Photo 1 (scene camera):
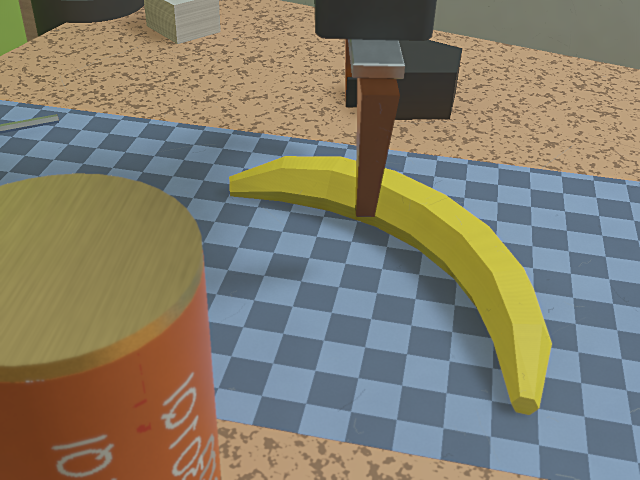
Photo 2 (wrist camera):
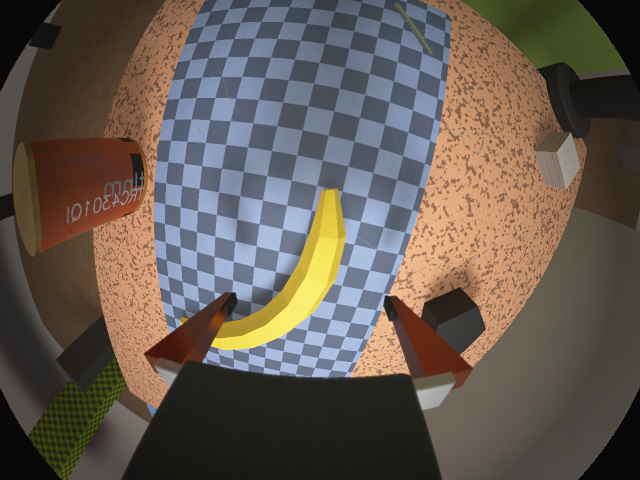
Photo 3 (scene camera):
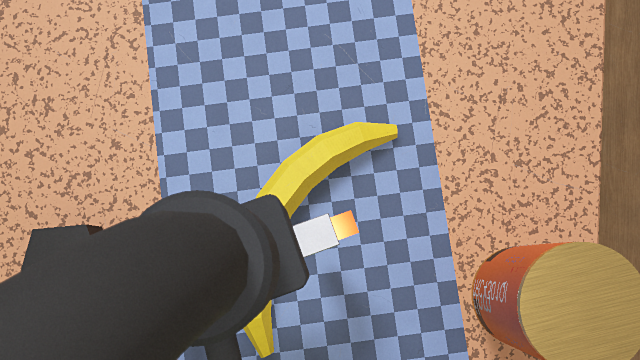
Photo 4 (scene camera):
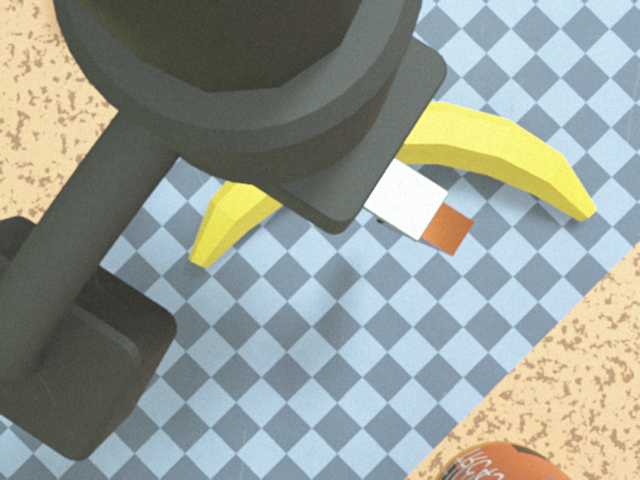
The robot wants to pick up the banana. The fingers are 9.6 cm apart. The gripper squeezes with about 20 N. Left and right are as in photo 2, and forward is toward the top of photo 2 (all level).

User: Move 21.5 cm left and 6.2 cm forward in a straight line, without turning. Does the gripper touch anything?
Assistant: Yes
